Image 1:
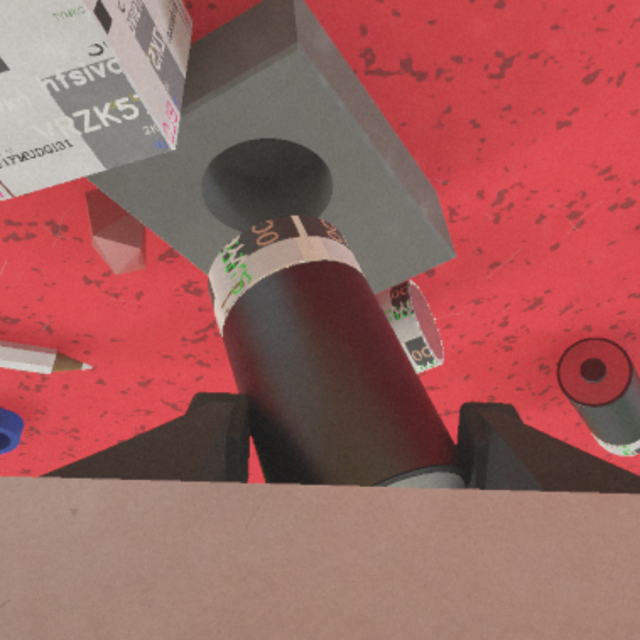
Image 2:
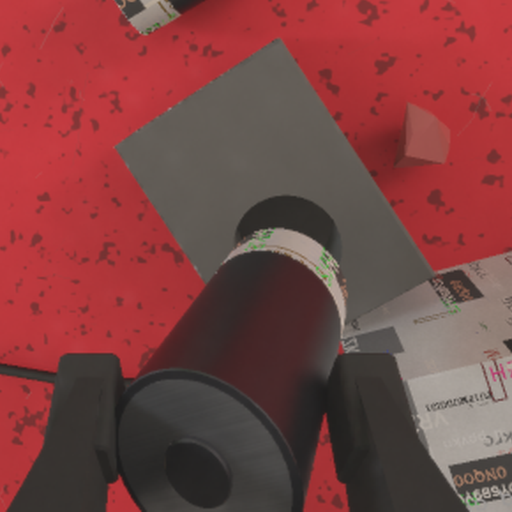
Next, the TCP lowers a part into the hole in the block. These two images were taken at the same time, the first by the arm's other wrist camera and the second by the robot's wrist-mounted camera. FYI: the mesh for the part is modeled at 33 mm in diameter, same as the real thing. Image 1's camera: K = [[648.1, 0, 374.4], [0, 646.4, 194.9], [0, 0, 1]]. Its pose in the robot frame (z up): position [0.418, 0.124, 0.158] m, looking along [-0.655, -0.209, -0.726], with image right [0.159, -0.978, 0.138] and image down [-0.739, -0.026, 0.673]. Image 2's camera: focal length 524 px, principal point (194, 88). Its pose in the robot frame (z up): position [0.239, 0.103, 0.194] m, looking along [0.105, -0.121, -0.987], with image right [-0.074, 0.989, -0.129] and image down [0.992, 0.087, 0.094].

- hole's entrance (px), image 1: (268, 190)
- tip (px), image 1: (279, 269)
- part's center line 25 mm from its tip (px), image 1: (314, 354)
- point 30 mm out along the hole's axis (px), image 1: (270, 278)
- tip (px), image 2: (284, 287)
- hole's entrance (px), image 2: (287, 247)
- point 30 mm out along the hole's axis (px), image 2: (292, 292)
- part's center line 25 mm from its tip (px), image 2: (259, 341)
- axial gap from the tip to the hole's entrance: 27.5 mm
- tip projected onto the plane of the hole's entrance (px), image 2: (280, 247)
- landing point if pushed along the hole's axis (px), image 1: (276, 189)
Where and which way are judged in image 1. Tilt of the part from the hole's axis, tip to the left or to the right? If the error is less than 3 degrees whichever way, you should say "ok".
left
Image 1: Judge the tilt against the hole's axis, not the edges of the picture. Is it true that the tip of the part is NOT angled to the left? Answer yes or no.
no
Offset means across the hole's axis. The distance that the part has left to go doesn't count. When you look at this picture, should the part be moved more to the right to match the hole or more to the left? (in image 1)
left
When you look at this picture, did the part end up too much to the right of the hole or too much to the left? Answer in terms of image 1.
right
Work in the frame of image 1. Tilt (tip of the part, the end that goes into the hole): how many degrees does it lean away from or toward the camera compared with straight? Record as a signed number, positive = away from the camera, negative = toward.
2°
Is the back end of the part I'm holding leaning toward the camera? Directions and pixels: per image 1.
Yes.
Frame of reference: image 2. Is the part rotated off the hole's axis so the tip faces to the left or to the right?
right
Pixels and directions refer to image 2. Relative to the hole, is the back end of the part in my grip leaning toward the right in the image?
No
